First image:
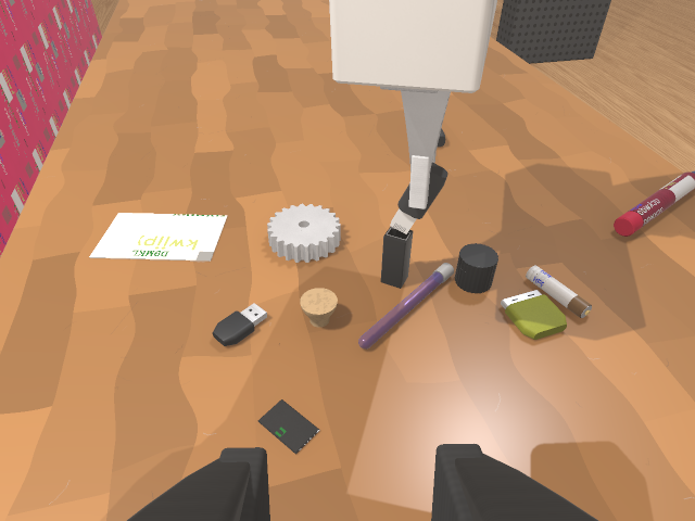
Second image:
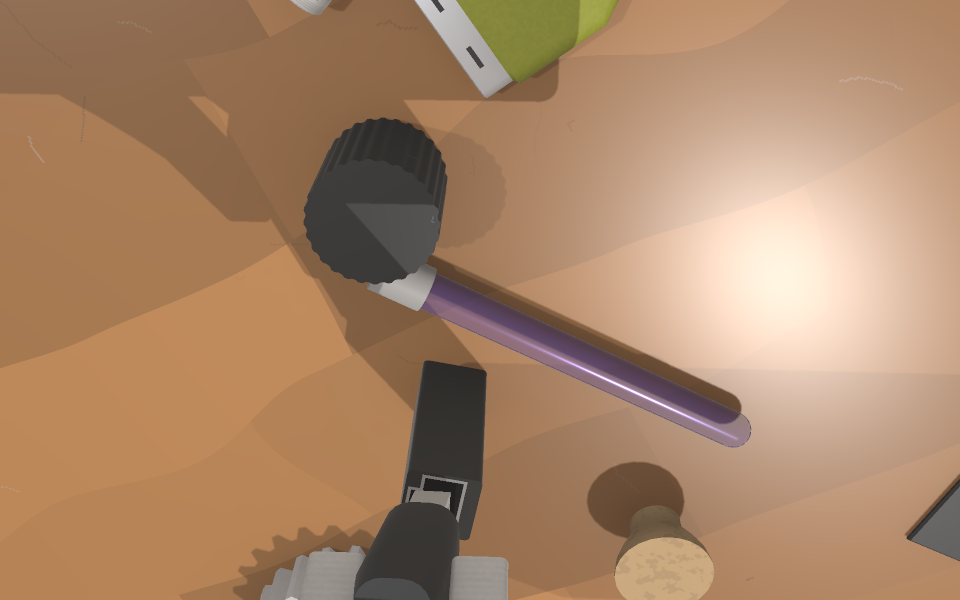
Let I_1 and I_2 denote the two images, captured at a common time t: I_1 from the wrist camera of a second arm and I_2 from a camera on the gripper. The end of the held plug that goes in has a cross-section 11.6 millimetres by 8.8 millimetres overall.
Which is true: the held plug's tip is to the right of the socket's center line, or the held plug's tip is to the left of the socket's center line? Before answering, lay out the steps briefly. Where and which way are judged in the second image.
Leading end at (432, 521), socket at (439, 505)
Gap along the axis ≈ 4.1 mm
Pushed straight in, it lands at (433, 506)
Its miss has a component of 5.5 px left
Scale that way ≈ 5.26 px/mm
Offset = 5.5 / 5.26 = 1.0 mm
Answer: left

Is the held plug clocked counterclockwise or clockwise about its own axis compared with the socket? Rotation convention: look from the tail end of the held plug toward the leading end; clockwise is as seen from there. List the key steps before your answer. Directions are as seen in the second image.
Across its leading end, its midline runs from (408, 519) to (455, 522)
Matched to the socket, that would run from (409, 515) to (455, 526)
So it's rolled about 10° counterclockwise
Answer: counterclockwise

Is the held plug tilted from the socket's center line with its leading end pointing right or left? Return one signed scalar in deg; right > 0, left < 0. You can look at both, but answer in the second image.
5

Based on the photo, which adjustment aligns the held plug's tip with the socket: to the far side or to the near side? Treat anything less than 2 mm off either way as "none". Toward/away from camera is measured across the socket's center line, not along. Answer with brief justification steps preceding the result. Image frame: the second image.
The second image: leading end at (432, 521), socket at (439, 505)
The first image: leading end at (398, 227), socket at (398, 233)
Let g be the gap along the axis, d the offset away from the second image's camera, and s the offset to the right in the second image
s ≈ -1.0 mm
In the second image it looks 2.9 mm out along the axis: 0.65 g + 0.76 d = 2.9
In the first image it looks -0.1 mm across the axis (right is positive): -0.97 d - 0.23 s = -0.1
Solving: g = 4.1 mm, d = 0.3 mm
Answer: none

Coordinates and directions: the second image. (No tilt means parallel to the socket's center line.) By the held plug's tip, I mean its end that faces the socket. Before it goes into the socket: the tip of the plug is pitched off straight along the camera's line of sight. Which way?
Away from the lens

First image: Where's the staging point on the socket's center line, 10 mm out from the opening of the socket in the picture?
(399, 220)

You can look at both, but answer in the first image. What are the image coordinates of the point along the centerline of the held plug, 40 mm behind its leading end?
(430, 177)

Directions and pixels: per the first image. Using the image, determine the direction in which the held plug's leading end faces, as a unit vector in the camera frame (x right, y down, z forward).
[-0.39, 0.67, 0.64]

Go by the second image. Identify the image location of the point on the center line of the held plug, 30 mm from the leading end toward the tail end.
(408, 583)

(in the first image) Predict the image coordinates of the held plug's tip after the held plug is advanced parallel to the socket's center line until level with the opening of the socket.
(398, 232)
